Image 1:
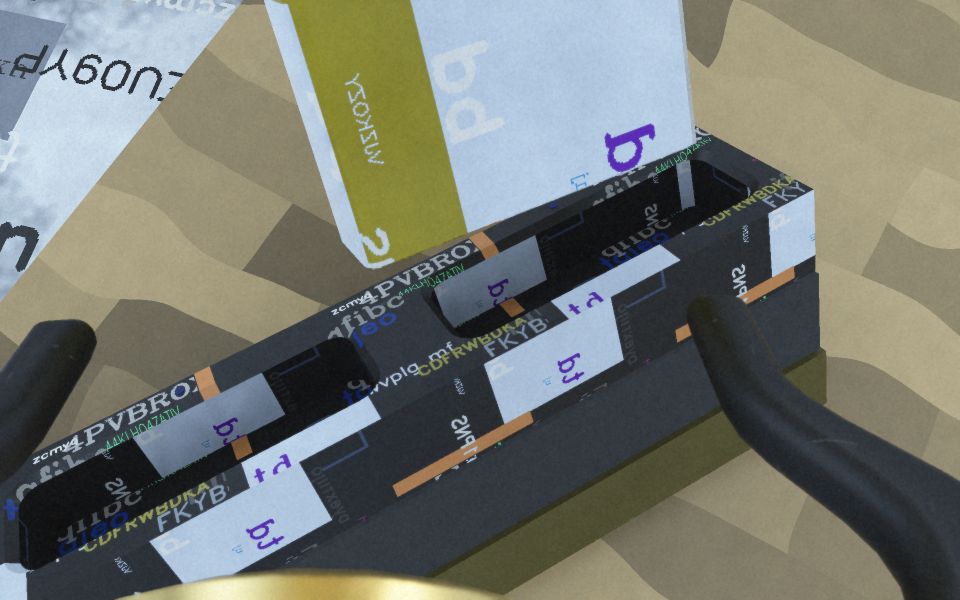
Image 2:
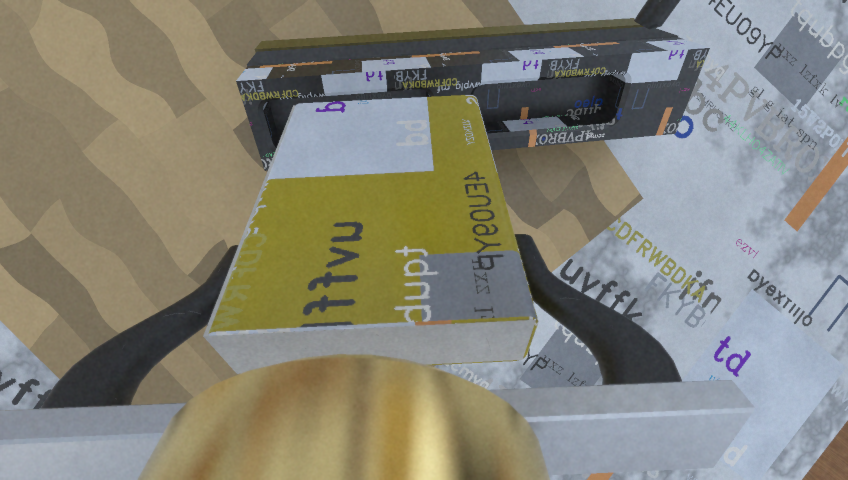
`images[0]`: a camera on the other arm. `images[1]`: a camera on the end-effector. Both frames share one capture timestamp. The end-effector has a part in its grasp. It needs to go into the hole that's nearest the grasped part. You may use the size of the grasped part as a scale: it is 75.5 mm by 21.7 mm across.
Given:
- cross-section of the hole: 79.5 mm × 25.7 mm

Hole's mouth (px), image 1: (589, 235)
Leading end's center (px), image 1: (520, 190)
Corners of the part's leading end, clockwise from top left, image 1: (338, 238), (642, 124), (699, 143), (369, 273)
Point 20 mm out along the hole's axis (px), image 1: (573, 164)
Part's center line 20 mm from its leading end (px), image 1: (500, 99)
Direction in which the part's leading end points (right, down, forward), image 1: [0.21, 0.85, 0.47]
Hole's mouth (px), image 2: (350, 122)
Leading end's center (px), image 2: (387, 122)
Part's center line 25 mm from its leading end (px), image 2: (386, 156)
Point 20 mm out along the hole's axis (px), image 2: (350, 139)
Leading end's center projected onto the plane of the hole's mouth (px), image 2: (384, 101)
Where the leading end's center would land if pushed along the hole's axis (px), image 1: (544, 284)

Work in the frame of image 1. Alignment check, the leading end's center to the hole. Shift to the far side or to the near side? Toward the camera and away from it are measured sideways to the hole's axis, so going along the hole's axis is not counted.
Far side

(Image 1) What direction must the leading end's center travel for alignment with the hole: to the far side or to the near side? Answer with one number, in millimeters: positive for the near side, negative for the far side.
-15

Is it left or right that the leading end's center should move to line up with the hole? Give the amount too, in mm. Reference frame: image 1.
13 mm right

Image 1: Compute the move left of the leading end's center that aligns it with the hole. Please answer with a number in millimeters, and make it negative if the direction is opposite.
-13

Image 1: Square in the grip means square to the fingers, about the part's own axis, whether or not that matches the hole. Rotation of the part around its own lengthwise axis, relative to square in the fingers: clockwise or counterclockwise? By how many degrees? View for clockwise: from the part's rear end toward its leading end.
1 degree counterclockwise

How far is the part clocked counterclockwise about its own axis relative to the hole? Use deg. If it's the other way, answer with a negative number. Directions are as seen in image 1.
1

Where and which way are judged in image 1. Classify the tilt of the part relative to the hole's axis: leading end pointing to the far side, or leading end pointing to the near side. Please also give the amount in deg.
10 degrees to the near side

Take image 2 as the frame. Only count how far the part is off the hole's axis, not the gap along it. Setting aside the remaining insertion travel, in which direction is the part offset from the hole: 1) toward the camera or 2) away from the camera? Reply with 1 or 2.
1

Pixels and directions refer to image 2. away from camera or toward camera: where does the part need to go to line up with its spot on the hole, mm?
away from camera, 10 mm

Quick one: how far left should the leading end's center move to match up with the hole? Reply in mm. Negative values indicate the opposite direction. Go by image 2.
17

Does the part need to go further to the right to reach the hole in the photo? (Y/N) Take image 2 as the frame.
N
